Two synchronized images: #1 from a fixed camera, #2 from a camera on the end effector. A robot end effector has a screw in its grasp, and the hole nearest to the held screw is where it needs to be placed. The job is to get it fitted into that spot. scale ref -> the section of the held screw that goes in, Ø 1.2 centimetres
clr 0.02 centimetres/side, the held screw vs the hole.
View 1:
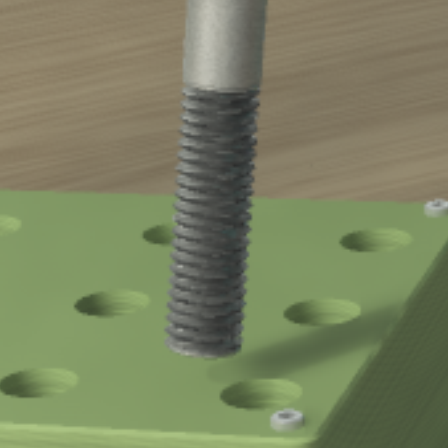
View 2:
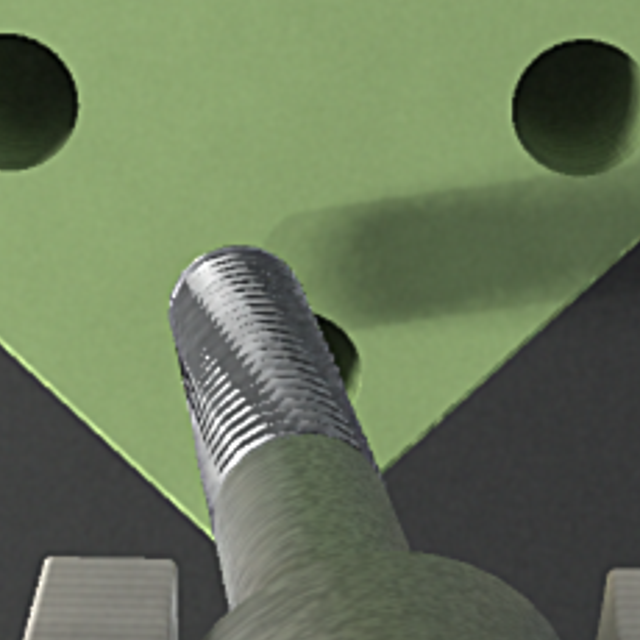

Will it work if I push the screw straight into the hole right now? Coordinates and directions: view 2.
No. Swing the screw's back end 8° left, pivoting on its leading end. Shift the screw 5.5 mm right and 8.1 mm to the far side. Then push it straight in.
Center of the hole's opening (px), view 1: (261, 393)
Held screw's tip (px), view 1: (203, 347)
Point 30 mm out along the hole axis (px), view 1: (248, 202)
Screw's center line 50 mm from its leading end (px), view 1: (226, 20)
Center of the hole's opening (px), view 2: (293, 375)
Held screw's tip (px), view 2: (237, 307)
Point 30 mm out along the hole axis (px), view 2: (288, 521)
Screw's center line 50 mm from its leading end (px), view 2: (320, 580)
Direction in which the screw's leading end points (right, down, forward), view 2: [-0.17, -0.25, 0.95]
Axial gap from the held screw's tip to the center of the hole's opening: 5.9 mm
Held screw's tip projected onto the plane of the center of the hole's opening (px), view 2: (239, 285)
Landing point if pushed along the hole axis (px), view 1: (205, 384)
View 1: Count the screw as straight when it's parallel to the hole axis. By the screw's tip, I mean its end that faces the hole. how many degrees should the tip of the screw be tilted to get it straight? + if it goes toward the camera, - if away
-3°
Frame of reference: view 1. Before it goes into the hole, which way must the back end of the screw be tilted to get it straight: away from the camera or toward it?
The back end must be tilted 3° toward the camera.
